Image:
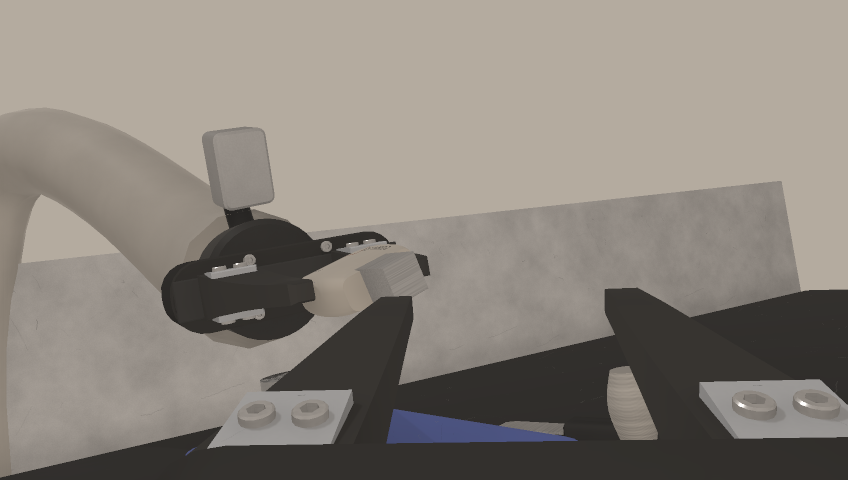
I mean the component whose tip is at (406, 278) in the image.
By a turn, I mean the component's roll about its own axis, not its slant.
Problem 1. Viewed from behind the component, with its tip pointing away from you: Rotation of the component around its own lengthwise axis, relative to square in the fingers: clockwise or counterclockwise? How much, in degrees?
clockwise, 14°
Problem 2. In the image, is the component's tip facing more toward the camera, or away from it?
toward
